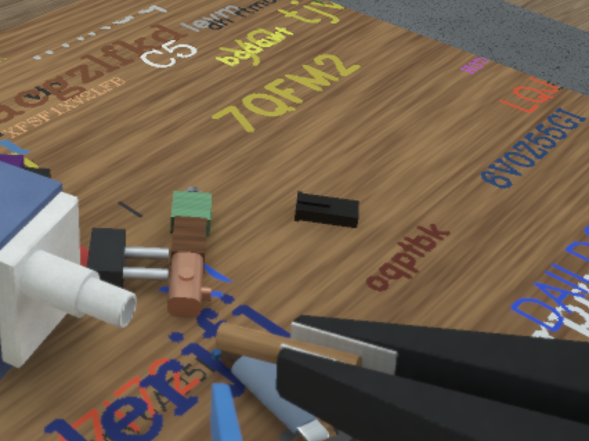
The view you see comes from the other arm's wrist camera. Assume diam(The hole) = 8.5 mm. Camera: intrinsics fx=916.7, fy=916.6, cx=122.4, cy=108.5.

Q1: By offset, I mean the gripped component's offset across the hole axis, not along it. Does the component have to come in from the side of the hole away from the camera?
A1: Yes
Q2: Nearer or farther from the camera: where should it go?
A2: nearer
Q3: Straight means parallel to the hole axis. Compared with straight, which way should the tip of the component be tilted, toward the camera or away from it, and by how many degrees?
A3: Toward the camera, 7°
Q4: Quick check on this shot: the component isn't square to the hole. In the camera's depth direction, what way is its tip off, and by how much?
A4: Away from the camera, 7°
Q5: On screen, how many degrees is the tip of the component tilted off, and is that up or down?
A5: 7°, down
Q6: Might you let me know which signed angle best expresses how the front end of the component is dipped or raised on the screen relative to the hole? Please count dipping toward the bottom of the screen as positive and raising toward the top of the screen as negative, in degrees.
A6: +7°
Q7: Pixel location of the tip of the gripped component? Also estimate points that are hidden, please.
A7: (221, 335)
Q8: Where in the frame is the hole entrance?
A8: (128, 311)
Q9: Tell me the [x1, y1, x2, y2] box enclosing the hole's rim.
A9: [121, 297, 135, 324]
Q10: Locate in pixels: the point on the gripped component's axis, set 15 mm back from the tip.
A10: (267, 347)
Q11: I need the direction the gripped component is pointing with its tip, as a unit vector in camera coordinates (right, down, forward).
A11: [-0.86, -0.11, 0.49]
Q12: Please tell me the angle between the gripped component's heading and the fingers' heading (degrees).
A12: 7°
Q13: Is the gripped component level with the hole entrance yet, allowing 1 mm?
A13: no
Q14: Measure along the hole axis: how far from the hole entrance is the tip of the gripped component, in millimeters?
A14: 27.9 mm
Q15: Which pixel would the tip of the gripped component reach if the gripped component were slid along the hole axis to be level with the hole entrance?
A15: (140, 303)
